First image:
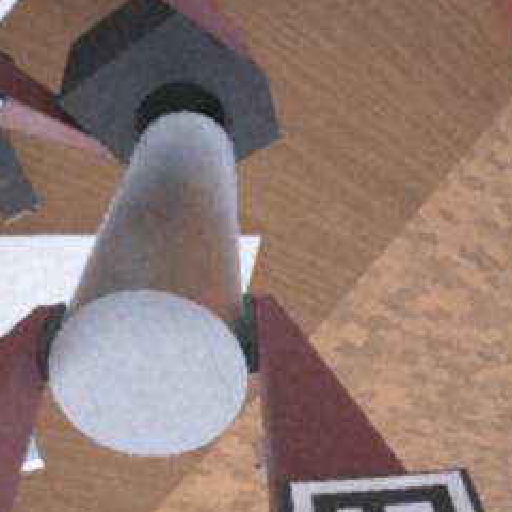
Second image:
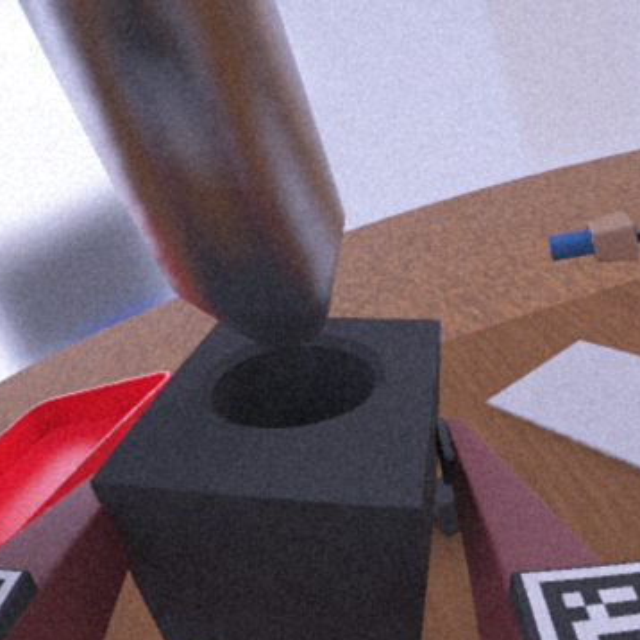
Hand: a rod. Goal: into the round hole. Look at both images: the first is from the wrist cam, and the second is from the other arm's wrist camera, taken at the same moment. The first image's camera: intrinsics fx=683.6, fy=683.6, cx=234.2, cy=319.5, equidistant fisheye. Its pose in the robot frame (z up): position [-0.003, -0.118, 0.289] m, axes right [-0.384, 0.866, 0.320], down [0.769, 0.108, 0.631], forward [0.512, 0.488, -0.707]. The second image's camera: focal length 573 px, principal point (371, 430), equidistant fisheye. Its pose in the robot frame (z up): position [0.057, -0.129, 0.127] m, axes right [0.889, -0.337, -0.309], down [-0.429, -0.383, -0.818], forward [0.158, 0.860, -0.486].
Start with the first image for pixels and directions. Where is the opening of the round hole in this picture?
(180, 124)
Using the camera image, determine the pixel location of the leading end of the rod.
(187, 145)
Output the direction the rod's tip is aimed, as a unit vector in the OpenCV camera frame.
[-0.02, -0.49, 0.87]
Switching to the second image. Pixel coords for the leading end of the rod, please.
(290, 322)
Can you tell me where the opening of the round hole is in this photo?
(291, 374)
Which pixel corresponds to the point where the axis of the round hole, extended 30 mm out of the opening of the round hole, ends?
(271, 206)
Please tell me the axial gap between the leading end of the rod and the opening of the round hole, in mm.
8.6 mm
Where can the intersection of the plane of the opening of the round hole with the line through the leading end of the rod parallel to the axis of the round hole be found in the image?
(295, 365)
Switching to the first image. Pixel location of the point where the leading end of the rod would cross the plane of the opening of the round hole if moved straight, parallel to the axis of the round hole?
(186, 130)
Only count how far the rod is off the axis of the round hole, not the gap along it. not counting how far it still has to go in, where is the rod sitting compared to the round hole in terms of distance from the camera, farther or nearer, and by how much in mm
farther, 2.7 mm
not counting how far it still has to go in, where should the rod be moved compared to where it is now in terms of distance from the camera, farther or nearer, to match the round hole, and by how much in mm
nearer, 2.7 mm
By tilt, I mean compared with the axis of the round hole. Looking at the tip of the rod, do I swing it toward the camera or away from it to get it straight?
Toward
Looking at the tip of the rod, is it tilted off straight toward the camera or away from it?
Away
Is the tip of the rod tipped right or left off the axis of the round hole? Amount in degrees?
right, 4 deg
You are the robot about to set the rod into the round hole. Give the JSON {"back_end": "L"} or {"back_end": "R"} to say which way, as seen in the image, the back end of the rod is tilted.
{"back_end": "L"}
